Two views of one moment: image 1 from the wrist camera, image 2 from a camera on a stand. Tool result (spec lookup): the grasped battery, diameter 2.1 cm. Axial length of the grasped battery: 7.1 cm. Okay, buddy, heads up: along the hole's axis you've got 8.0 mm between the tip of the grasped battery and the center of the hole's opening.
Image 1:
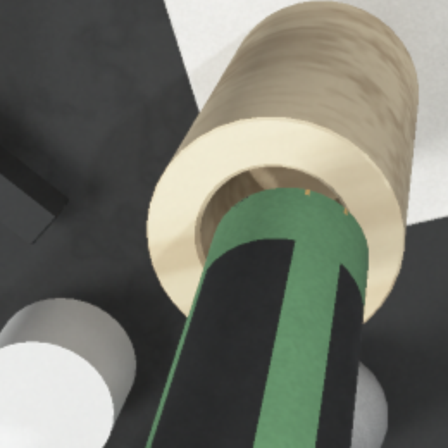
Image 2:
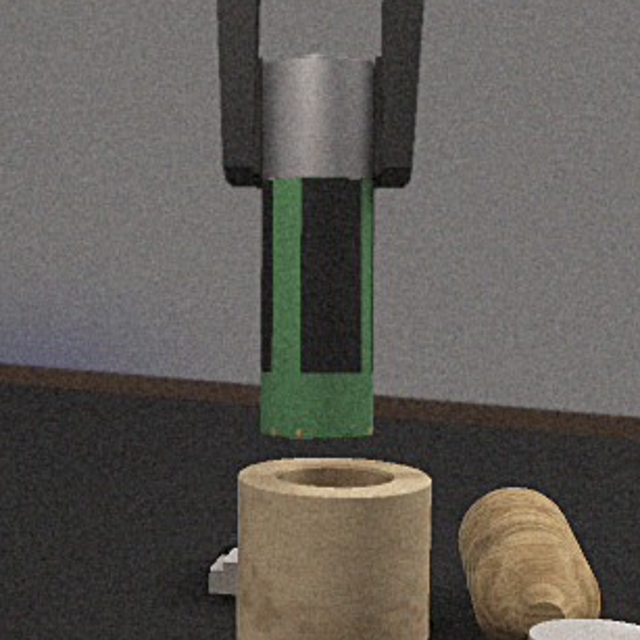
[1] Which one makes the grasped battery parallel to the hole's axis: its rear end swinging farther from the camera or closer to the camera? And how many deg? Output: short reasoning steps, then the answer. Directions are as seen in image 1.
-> Tip at [290, 254]
30 mm back along its center line: [257, 414]
If it were straight, that would be at [251, 388]
The difference has a component of 24.7 px farther from the camera
At about 8.08 px/mm, that's 24.7 / 8.08 = 3.1 mm
Its rear end leans asin(3.1 / 30) = 6° that way, so its tip points closer to the camera
So: closer, 6°

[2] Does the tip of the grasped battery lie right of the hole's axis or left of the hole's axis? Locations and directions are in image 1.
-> right

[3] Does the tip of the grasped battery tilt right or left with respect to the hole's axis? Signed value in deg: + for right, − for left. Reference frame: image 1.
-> -3

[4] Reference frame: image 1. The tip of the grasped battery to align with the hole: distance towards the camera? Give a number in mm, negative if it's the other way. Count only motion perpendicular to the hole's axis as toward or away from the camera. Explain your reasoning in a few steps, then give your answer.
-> Image 1: tip at [290, 254], hole at [275, 238]
Image 2: tip at [316, 435], hole at [334, 475]
Let g be the gap along the axis, d the offset away from image 1's camera, and s the offset to the right in image 1
s ≈ 2.7 mm
In image 1 it looks 1.3 mm out along the axis: 0.48 g + 0.88 d - 0.01 s = 1.3
In image 2 it looks 7.5 mm out along the axis: 0.98 g + 0.19 d + 0.07 s = 7.5
Solving: g = 8.0 mm, d = -2.9 mm
So: -2.9
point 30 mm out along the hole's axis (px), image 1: [234, 361]
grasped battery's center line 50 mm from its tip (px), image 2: [317, 169]
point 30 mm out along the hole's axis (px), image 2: [337, 318]
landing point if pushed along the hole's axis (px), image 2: [315, 476]
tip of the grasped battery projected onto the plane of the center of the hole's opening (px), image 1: [299, 226]

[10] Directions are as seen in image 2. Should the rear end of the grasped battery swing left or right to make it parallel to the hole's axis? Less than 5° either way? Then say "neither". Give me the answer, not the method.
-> neither

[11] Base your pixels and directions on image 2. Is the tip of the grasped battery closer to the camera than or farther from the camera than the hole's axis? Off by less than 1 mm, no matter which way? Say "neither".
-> closer

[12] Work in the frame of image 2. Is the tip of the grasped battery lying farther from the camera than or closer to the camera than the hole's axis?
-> closer
